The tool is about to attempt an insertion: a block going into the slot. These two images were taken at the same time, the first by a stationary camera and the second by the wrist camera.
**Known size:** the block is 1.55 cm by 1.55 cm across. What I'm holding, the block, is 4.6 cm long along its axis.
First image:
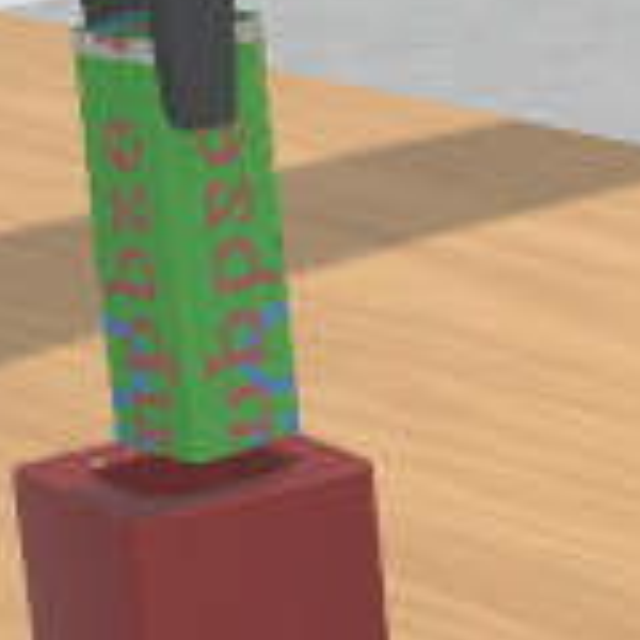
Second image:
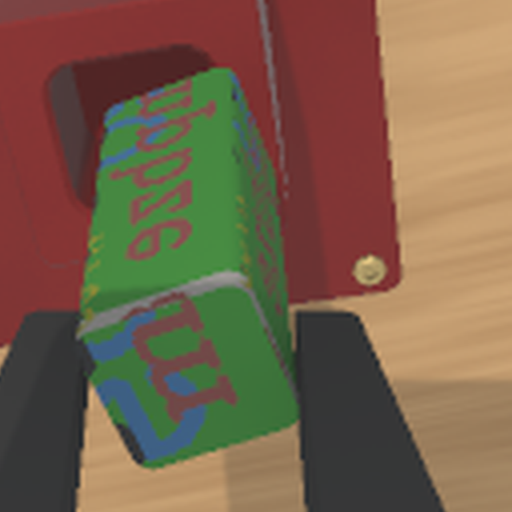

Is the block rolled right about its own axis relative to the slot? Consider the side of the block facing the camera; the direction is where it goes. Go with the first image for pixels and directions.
Yes

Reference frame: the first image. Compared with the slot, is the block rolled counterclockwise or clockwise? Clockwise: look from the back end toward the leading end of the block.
Counterclockwise

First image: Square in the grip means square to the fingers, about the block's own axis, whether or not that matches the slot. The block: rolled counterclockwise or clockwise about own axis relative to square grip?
Counterclockwise

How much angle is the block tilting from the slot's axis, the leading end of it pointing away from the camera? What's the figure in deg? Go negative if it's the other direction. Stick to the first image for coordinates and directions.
0

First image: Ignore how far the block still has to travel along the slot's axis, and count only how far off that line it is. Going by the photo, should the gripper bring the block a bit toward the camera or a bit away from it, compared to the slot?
A bit away from the camera, 5 mm.

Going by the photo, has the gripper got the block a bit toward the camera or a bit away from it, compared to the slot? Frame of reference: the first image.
A bit toward the camera, 5 mm.
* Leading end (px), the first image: (208, 435)
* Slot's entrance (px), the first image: (190, 464)
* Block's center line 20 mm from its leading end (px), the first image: (190, 257)
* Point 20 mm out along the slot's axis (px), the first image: (171, 289)
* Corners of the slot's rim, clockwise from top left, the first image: (77, 465), (223, 430), (304, 463), (155, 500)
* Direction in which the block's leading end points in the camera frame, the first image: [0.08, 0.93, 0.37]
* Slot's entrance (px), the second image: (140, 135)
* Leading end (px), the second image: (190, 147)
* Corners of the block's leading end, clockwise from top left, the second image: (99, 111), (230, 62), (279, 182), (153, 226)
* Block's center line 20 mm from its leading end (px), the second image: (190, 234)
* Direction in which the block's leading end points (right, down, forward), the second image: [0.00, -0.59, 0.81]
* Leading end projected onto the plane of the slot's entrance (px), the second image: (191, 130)
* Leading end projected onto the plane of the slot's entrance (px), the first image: (212, 475)
